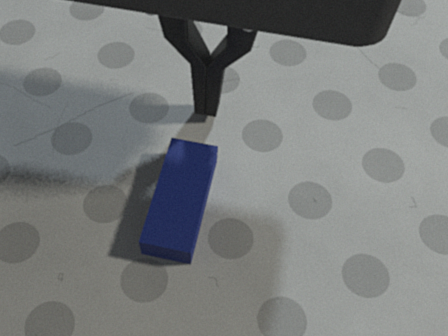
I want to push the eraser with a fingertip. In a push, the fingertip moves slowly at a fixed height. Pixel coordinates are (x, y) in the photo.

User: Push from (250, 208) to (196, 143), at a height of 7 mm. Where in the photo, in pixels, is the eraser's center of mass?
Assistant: (180, 198)

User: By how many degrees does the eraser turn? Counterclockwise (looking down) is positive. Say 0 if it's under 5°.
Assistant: 24
